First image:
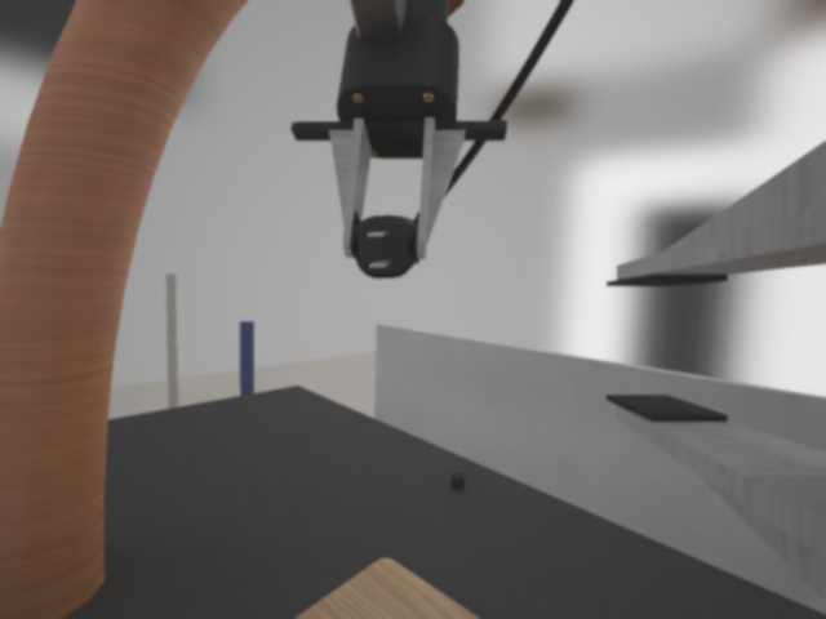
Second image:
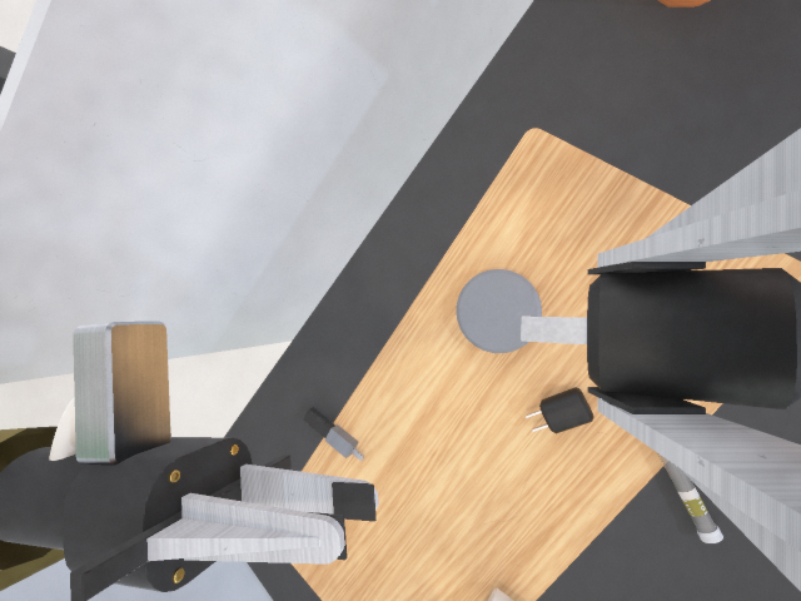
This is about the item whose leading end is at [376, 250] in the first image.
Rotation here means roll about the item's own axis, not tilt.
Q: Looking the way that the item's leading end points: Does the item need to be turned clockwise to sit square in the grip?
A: no

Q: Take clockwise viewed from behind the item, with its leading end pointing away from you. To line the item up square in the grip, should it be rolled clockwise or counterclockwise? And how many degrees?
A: counterclockwise, 4°
